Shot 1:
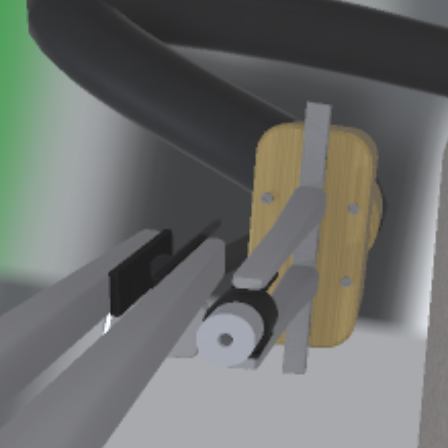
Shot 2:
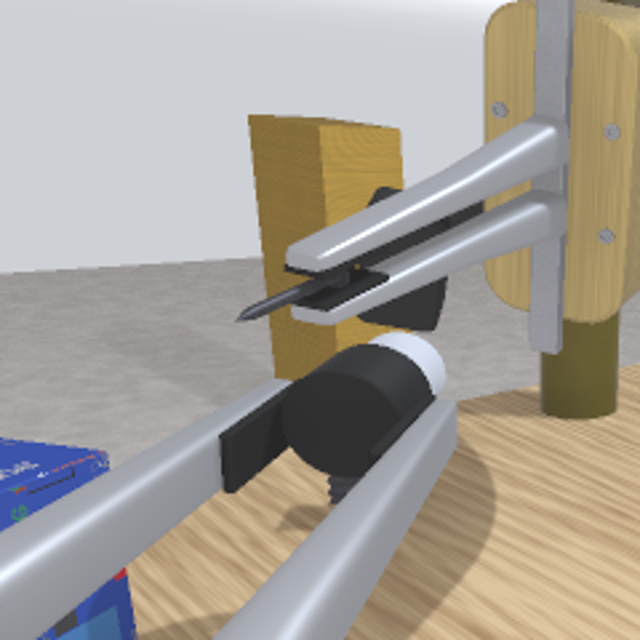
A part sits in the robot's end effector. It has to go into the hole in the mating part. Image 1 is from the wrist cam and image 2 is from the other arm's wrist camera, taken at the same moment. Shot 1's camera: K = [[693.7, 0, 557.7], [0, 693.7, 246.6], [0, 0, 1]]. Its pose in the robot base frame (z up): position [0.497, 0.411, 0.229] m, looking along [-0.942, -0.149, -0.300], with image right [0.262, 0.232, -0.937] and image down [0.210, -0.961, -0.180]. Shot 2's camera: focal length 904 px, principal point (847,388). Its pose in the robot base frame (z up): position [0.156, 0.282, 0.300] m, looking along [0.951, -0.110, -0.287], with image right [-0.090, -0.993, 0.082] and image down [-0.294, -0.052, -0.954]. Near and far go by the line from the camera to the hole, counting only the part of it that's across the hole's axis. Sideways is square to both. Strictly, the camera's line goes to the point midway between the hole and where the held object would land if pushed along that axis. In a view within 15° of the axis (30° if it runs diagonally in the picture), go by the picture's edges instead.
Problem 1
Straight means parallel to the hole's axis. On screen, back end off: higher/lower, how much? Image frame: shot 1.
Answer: Lower, 10°

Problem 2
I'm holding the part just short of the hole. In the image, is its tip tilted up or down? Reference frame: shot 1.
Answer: Up

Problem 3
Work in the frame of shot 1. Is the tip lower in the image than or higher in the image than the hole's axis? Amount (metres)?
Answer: 0.0337 m higher

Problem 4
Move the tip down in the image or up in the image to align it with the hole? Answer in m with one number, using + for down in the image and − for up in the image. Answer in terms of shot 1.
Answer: +0.0337

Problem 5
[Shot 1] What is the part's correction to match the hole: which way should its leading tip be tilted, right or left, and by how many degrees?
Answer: Left, 7 degrees

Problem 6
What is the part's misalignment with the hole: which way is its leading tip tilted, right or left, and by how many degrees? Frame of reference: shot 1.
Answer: Right, 7 degrees

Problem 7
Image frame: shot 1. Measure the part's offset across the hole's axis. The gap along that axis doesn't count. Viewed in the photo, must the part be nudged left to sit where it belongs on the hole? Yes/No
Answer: Yes

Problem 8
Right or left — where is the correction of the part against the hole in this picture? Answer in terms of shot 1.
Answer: Left
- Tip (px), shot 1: (220,220)
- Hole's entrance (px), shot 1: (225,340)
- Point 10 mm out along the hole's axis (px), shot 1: (215,353)
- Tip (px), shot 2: (236,320)
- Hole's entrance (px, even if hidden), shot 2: (402,371)
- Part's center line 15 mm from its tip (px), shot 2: (291,295)
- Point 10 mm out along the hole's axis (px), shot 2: (423,353)
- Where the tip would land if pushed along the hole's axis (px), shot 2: (187,345)
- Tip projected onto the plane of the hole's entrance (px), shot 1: (236,210)

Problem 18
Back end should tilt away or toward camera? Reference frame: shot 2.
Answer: away

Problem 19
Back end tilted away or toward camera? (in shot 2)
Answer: toward
